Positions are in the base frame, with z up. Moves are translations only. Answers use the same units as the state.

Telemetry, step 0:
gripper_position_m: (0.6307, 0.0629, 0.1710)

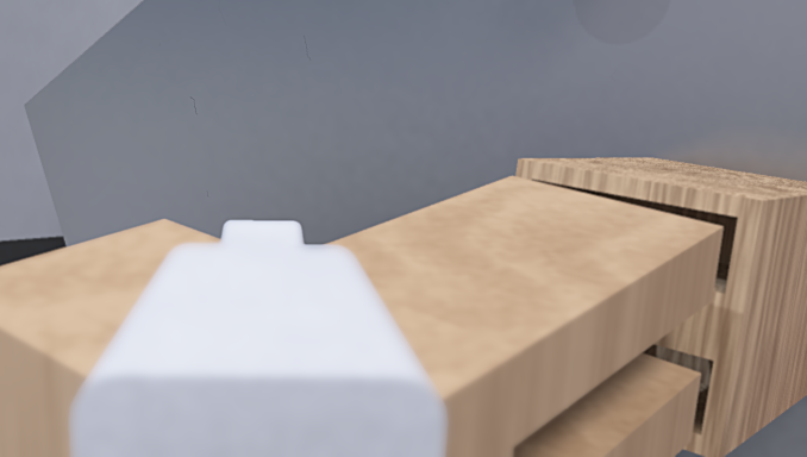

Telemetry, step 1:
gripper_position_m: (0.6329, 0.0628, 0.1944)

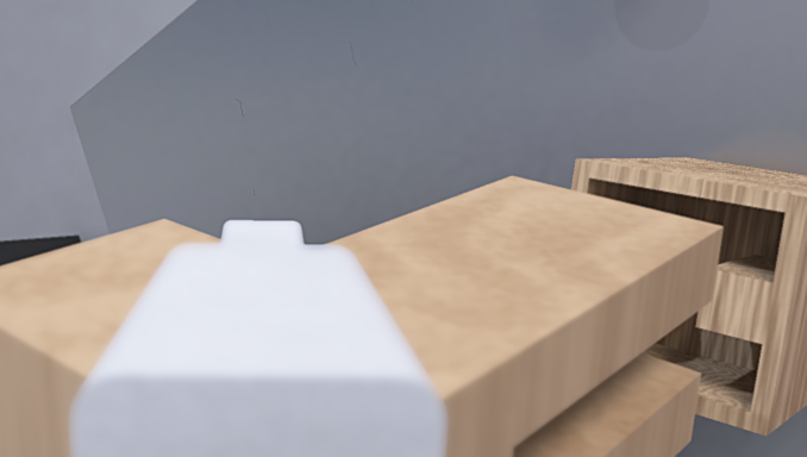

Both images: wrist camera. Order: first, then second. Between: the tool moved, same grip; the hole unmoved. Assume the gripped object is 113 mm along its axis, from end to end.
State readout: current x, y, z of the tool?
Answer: (0.6329, 0.0628, 0.1944)
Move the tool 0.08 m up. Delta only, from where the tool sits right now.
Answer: (0.0000, 0.0000, 0.0800)
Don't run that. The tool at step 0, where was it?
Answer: (0.6307, 0.0629, 0.1710)
